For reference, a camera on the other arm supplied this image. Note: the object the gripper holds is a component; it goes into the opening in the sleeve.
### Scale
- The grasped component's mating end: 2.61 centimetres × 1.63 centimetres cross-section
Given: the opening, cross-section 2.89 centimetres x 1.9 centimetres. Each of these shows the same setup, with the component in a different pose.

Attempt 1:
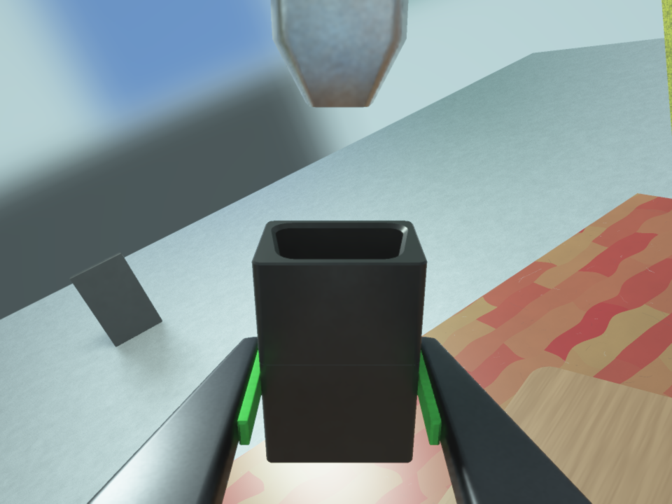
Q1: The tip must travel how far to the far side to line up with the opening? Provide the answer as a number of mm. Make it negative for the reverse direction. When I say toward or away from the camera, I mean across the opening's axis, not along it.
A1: 0.0
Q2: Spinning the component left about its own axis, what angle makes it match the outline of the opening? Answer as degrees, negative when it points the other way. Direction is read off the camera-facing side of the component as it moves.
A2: 0.0
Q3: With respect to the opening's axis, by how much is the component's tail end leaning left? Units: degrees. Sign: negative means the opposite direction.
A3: 0.0

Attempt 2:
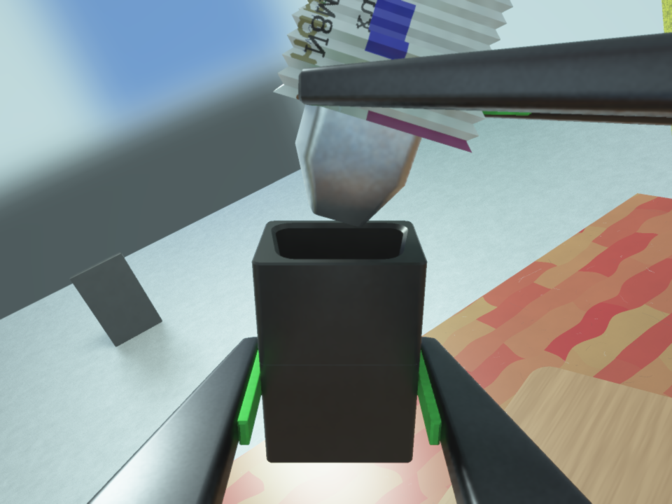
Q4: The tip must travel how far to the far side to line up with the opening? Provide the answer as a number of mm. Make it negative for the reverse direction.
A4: -4.5
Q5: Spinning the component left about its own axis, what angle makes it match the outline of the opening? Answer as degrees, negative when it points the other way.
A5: +0.9
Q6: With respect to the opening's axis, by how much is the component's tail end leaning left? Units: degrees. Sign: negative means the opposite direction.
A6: -16.7

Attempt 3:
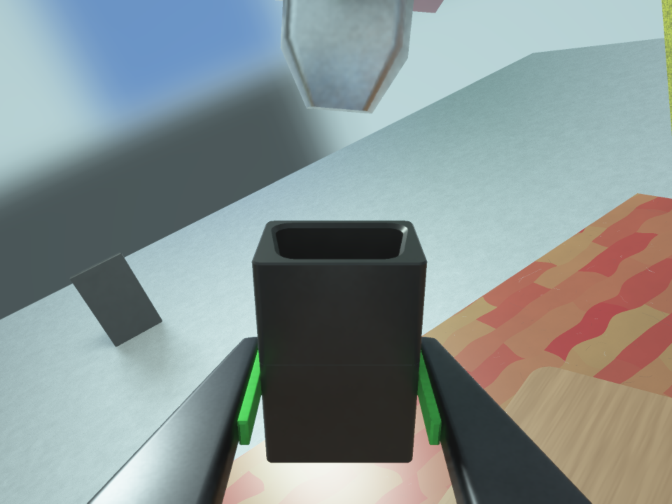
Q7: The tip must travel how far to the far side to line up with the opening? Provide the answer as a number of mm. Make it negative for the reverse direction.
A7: -2.2
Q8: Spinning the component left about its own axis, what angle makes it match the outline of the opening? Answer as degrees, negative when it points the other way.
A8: -1.7
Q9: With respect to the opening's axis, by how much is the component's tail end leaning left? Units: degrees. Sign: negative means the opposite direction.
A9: -4.6

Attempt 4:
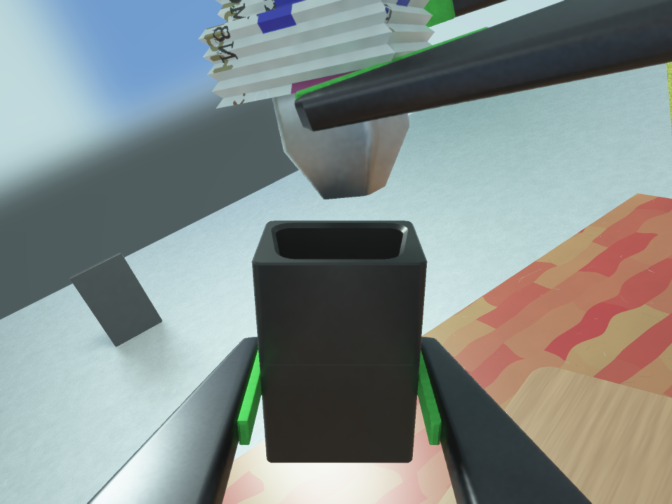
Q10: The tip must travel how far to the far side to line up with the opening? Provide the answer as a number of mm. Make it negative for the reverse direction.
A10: -5.2
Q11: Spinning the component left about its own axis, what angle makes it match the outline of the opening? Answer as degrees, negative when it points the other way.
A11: -23.1
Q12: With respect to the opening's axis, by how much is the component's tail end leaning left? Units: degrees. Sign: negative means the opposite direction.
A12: +10.8

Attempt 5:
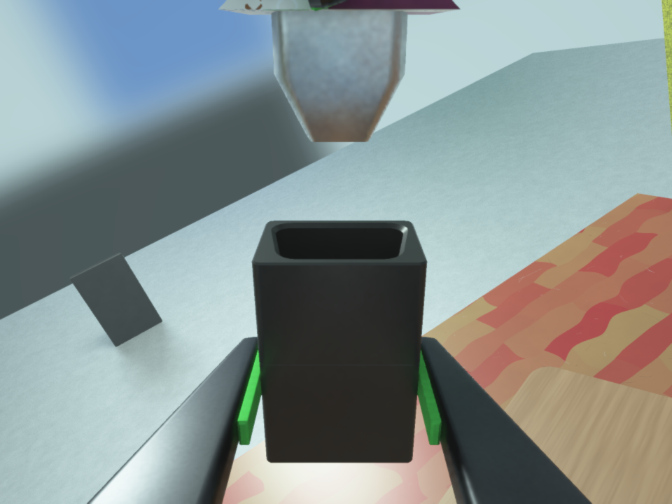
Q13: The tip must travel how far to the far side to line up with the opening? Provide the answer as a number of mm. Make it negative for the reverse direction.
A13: 0.0
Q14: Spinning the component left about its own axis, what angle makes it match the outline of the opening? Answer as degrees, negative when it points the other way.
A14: 0.0
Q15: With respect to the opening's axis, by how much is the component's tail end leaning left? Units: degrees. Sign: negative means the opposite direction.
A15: 0.0

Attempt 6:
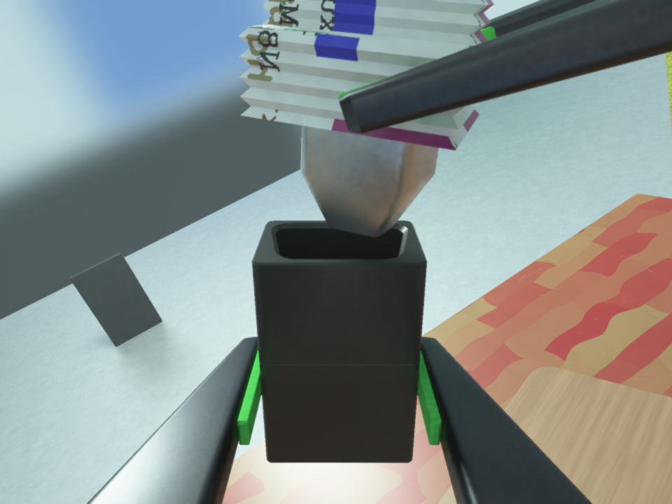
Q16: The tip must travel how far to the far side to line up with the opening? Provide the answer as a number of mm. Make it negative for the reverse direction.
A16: +2.2
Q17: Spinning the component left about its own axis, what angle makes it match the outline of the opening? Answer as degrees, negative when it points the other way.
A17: -20.7
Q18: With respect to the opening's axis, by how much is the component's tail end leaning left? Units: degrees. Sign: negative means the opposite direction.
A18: -3.9

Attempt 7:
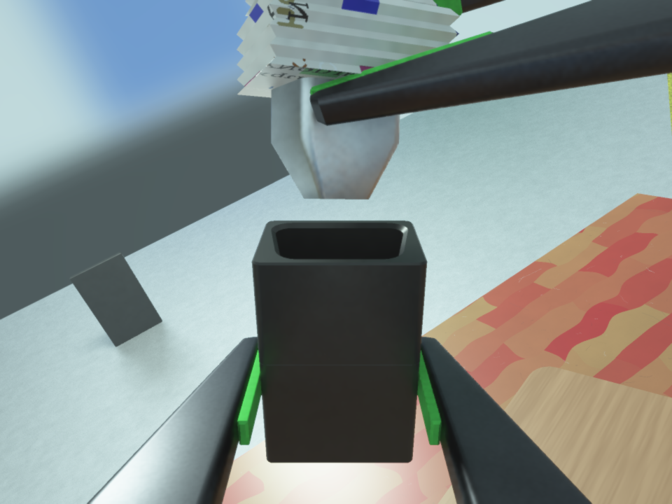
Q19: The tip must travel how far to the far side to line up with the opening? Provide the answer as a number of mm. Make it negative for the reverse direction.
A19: -2.2
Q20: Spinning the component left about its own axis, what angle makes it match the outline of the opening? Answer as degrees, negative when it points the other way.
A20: +21.7
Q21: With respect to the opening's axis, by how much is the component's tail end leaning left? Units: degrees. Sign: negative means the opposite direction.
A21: -0.8
